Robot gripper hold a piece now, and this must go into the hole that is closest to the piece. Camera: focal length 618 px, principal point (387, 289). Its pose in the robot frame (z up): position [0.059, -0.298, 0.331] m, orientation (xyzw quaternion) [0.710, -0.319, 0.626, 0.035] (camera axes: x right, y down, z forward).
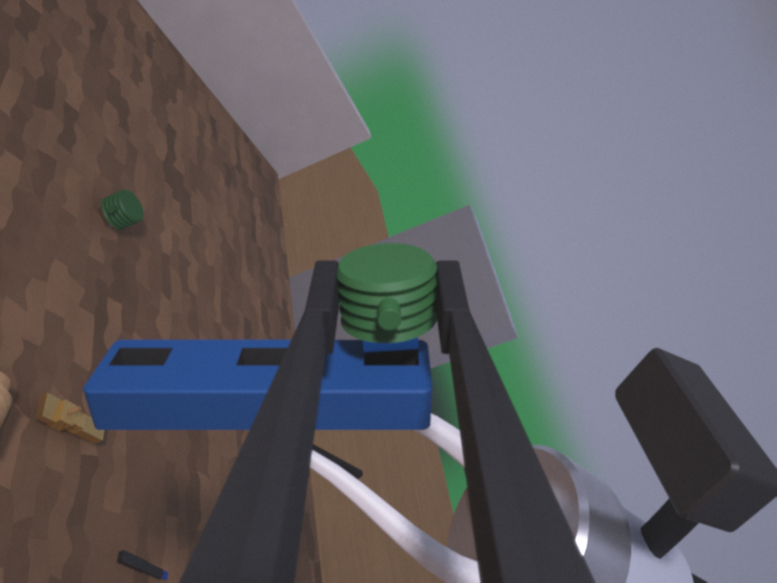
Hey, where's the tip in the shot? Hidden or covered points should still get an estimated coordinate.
(390, 343)
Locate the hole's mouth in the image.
(391, 356)
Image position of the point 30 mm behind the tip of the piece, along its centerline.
(385, 262)
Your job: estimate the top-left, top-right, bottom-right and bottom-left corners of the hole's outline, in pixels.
(364, 347), (418, 347), (419, 365), (363, 365)
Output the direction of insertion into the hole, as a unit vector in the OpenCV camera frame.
[0.00, 0.87, 0.50]
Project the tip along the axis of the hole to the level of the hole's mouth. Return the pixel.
(390, 351)
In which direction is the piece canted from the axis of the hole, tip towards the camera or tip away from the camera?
towards
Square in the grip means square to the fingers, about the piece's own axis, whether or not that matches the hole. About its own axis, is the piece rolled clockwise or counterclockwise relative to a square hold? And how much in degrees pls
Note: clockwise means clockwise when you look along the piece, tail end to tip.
counterclockwise, 2°
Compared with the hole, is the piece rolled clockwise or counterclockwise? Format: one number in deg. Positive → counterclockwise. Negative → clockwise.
2
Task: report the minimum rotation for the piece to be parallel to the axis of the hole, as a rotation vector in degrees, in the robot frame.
[3, -1, 2]
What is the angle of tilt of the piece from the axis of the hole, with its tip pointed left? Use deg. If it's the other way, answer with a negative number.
-3
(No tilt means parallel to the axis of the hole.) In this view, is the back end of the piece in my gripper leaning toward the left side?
Yes
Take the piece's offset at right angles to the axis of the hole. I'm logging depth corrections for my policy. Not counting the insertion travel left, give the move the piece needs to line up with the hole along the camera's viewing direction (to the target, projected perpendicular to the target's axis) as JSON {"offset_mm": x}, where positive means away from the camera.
{"offset_mm": -2.7}
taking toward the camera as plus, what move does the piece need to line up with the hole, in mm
+2.7 mm
